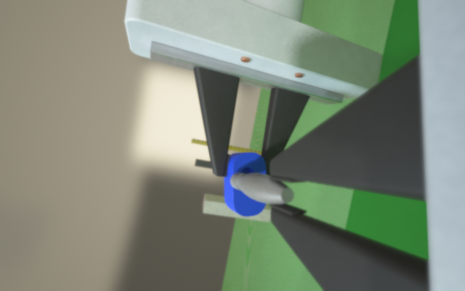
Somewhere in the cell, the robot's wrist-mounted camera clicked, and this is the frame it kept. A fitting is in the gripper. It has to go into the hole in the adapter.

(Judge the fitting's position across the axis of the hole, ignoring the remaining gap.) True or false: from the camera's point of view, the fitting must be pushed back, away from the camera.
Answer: True
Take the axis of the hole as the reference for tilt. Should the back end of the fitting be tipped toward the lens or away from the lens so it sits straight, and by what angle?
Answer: Away from the lens, 3°
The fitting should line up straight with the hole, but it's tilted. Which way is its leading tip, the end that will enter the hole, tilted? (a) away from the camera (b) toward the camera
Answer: a
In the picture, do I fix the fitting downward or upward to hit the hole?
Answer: Fix it upward in the picture.
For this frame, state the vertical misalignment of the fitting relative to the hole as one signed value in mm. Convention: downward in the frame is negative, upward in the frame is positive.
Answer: -4.2 mm
